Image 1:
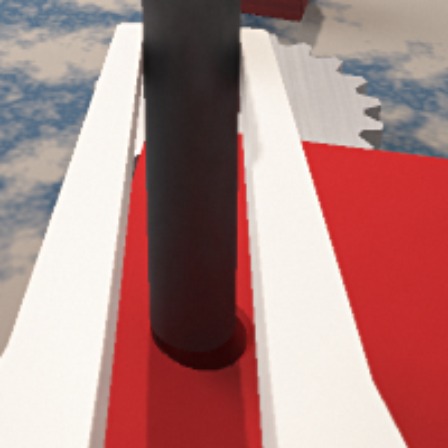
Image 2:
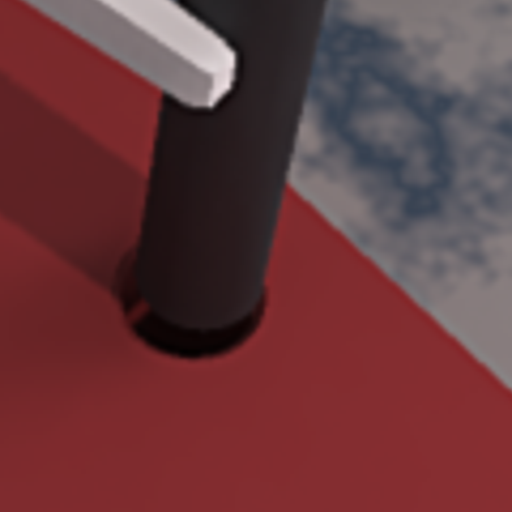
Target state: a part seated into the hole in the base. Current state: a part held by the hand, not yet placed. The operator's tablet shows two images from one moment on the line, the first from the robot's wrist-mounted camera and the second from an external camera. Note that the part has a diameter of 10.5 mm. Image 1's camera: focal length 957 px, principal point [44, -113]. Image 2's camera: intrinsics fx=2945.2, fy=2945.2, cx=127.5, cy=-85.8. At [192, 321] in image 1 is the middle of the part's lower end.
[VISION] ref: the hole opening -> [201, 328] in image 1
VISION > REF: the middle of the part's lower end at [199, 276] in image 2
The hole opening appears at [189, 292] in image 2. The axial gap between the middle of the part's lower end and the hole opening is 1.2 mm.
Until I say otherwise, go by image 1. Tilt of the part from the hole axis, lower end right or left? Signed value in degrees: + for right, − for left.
1
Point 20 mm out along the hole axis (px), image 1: [205, 194]
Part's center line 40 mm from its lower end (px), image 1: [190, 29]
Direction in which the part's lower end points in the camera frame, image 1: [0.06, 0.94, 0.33]
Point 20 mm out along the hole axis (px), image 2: [208, 158]
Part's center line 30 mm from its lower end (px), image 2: [239, 61]
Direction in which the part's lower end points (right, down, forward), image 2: [-0.08, 0.62, 0.78]
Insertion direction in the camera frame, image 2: [-0.06, 0.61, 0.79]
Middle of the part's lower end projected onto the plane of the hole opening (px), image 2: [197, 283]
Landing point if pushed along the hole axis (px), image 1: [192, 328]
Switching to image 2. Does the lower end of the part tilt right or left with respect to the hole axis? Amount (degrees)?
Left, 1°
